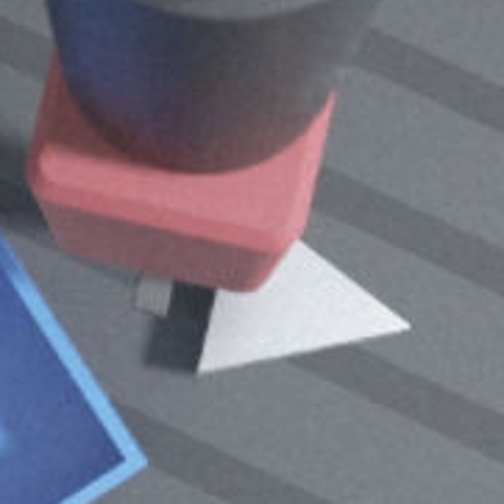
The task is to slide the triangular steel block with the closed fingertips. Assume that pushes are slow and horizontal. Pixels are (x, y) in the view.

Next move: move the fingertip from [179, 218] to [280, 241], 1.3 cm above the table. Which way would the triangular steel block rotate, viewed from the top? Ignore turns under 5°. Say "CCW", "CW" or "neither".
CW
